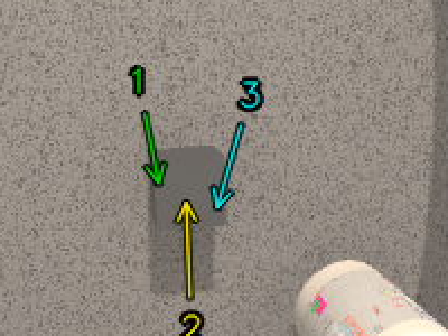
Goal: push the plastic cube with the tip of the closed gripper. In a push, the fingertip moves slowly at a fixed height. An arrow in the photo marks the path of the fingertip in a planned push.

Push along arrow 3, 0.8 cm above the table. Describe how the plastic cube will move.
It slides, and turns clockwise by about 10° (seen from above).
